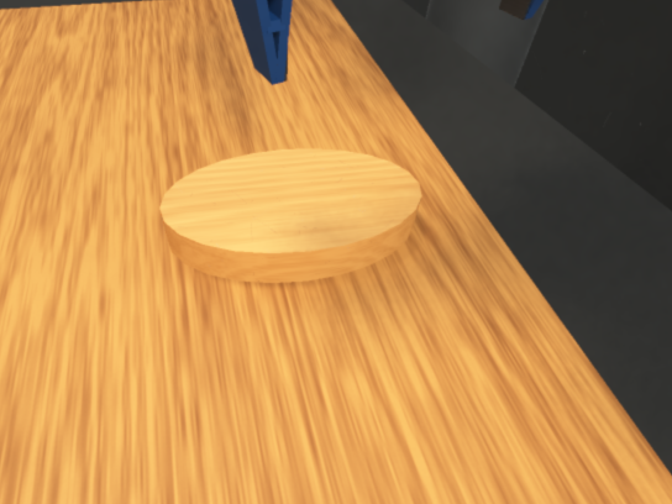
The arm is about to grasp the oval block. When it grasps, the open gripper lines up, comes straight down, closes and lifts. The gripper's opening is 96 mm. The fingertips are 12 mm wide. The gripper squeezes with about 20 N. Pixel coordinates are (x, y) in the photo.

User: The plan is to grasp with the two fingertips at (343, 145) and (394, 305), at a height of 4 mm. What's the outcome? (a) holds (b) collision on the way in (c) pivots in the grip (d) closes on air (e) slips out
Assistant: a
